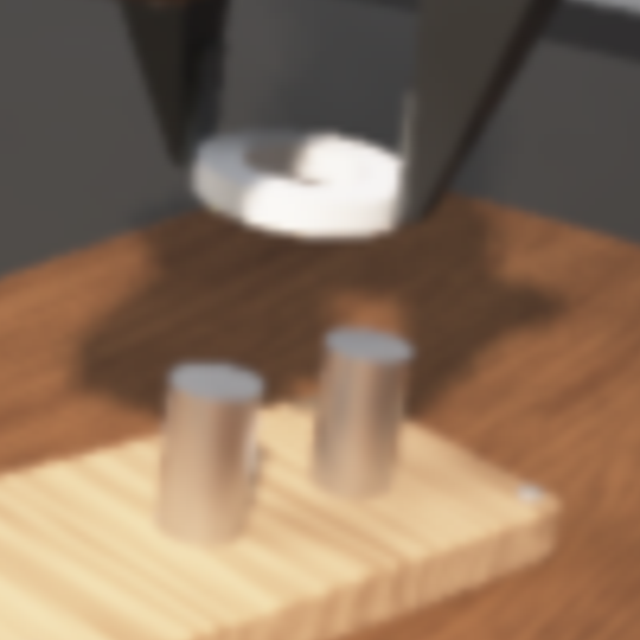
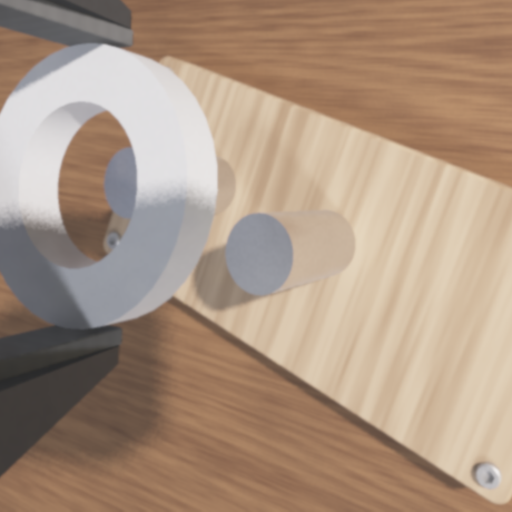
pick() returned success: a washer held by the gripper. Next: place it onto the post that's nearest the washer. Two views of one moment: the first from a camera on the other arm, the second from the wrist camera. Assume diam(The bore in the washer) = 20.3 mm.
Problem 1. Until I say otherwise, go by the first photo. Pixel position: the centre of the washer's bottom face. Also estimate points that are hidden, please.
(302, 197)
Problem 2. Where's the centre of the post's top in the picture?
(216, 381)
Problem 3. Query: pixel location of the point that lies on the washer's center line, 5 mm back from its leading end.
(306, 167)
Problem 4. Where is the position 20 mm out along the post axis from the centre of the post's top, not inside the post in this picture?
(228, 269)
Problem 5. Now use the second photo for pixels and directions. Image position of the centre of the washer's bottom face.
(111, 186)
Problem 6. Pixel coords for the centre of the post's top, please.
(258, 253)
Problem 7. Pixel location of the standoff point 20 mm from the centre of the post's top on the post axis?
(183, 265)
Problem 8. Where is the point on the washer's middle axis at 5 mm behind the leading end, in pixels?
(77, 184)
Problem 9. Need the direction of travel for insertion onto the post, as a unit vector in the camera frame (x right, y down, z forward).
[0.42, 0.03, 0.91]
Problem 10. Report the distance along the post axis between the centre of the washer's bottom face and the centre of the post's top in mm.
36 mm
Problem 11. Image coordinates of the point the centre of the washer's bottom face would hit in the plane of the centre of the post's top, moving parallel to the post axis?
(268, 189)
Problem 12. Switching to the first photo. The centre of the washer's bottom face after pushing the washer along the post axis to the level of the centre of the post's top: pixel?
(276, 405)
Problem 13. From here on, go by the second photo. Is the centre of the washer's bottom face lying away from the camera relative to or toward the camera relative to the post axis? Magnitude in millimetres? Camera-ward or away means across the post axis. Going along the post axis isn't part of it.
3 mm toward
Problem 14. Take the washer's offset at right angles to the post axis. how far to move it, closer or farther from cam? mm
farther, 3 mm
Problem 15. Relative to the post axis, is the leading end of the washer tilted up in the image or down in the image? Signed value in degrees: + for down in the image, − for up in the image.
+0.9
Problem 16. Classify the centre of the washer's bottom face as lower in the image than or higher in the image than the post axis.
Higher
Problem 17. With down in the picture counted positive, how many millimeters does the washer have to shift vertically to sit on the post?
12 mm
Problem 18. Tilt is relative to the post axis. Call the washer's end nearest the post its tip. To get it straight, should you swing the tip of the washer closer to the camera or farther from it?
closer
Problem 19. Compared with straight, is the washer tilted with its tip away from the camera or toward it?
It's tilted with its tip away from the camera.
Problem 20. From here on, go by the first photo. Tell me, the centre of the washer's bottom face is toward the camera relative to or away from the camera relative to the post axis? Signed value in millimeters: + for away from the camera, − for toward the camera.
-7
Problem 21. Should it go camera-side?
No.
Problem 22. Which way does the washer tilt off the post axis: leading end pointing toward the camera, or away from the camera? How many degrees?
1.9° away
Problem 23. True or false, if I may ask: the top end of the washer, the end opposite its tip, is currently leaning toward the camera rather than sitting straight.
True
